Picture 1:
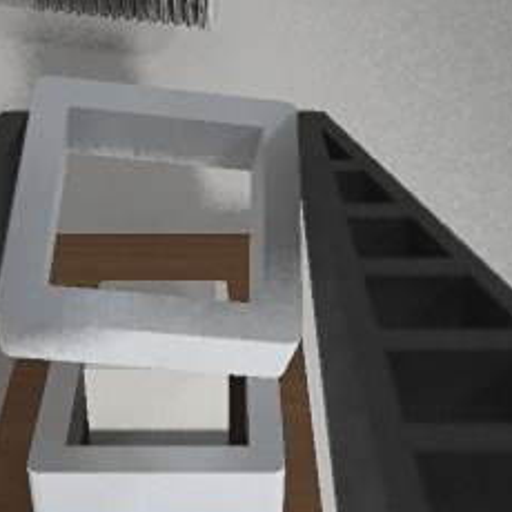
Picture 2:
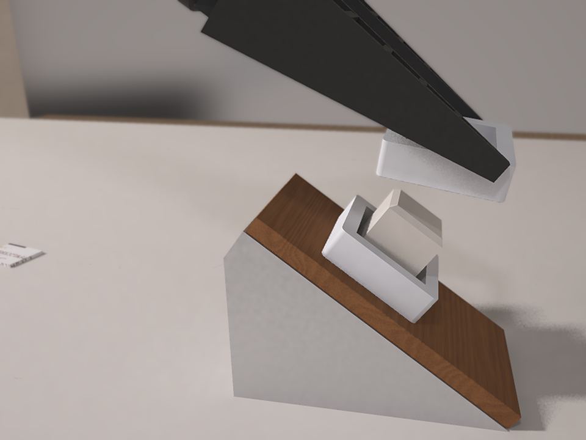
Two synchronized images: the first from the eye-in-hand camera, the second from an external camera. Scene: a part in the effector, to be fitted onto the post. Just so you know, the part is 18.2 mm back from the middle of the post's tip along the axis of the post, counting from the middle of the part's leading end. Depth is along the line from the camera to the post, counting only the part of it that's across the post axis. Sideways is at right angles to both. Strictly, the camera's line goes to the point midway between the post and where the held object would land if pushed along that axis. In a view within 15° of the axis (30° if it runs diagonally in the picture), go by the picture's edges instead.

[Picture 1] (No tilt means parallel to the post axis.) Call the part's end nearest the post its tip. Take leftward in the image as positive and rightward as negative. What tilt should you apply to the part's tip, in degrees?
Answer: -6°
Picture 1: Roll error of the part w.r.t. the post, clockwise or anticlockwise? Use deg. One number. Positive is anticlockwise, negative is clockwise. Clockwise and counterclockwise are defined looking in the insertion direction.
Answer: 0
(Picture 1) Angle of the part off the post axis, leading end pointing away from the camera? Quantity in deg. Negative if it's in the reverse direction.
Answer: 27
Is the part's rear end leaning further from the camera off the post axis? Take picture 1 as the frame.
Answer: no
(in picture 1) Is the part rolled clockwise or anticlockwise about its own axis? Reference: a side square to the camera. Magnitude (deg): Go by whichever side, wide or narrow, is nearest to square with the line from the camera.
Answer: 4° anticlockwise
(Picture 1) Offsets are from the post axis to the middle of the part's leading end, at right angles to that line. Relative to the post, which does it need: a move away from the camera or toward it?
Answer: away
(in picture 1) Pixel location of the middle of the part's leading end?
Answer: (153, 242)
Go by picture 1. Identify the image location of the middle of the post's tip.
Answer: (159, 314)
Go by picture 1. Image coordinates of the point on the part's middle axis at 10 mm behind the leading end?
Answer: (159, 209)
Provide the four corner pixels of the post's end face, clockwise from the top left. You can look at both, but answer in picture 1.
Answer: (109, 280), (216, 280), (216, 351), (96, 351)
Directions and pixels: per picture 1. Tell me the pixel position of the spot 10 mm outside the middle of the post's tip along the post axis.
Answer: (157, 266)
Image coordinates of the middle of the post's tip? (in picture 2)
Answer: (420, 212)
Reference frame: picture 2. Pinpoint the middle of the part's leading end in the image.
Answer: (442, 166)
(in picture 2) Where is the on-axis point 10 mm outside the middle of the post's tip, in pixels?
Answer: (438, 192)
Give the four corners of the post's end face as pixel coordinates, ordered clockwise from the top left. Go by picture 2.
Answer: (401, 189), (441, 220), (441, 238), (397, 205)
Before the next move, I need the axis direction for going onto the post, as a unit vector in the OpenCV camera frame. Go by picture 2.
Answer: [-0.55, 0.73, 0.40]
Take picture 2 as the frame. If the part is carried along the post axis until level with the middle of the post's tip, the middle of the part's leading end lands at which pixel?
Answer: (409, 204)
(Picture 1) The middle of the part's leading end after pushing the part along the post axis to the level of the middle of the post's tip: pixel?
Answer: (157, 333)
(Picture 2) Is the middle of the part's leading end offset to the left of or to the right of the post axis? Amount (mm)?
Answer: 5.0 mm left
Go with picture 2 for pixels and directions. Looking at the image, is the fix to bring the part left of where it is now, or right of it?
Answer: The fix is to bring it right.
